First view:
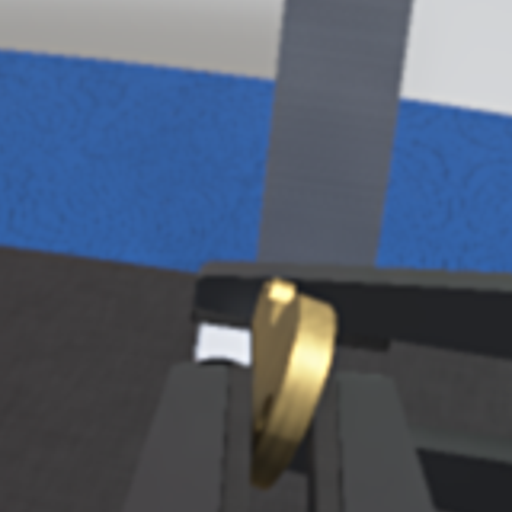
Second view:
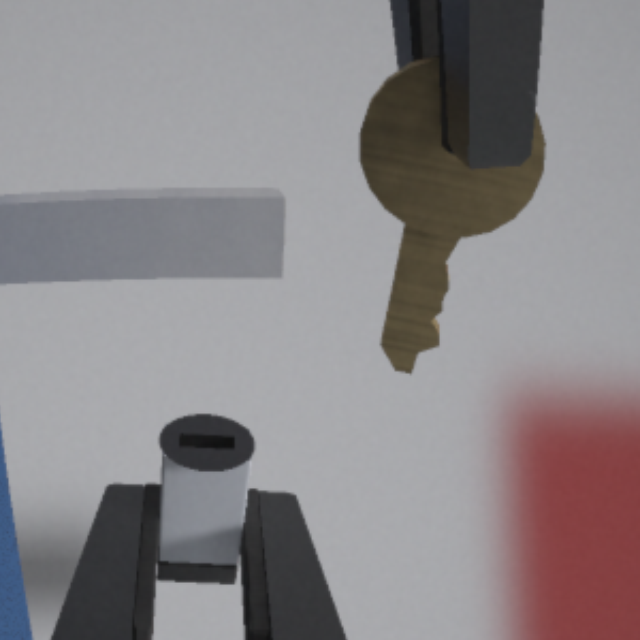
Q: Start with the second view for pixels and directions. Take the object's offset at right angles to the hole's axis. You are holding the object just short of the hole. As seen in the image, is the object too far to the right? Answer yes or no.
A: Yes

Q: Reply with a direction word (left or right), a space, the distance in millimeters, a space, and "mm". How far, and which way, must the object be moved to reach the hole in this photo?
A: left 23 mm

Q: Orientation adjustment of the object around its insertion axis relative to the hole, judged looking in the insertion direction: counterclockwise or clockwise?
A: counterclockwise

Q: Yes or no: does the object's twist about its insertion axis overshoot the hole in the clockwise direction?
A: Yes

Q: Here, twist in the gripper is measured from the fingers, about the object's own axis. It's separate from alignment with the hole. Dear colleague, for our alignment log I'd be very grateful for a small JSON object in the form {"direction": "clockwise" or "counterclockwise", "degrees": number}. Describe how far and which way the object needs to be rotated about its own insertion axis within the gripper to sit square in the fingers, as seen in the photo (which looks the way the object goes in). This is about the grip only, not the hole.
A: {"direction": "counterclockwise", "degrees": 19}
